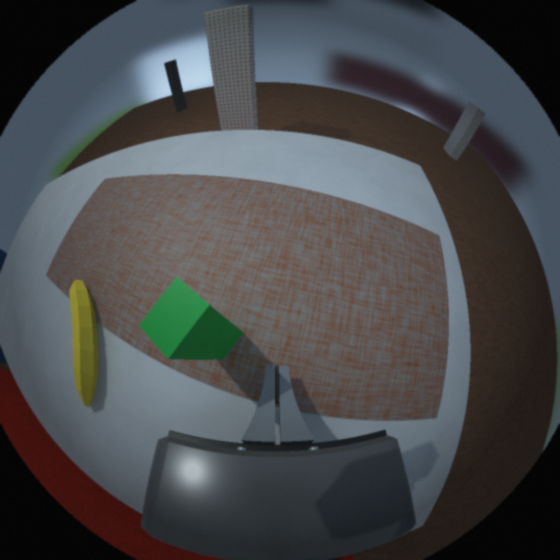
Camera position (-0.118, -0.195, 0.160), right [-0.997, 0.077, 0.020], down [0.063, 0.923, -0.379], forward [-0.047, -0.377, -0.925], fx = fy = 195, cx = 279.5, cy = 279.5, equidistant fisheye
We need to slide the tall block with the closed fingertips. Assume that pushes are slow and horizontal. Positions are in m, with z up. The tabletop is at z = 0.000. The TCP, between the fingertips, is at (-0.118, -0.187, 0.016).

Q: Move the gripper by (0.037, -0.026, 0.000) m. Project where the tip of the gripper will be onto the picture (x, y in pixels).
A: (224, 333)

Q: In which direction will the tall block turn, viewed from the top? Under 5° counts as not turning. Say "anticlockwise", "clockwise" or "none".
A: anticlockwise

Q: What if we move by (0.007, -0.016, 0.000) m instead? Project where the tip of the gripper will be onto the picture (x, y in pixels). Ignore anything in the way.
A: (265, 345)

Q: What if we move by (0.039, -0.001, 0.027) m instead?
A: (212, 369)

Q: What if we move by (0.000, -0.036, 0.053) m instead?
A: (272, 296)

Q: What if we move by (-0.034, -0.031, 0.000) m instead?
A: (319, 321)

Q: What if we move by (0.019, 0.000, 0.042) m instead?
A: (241, 372)
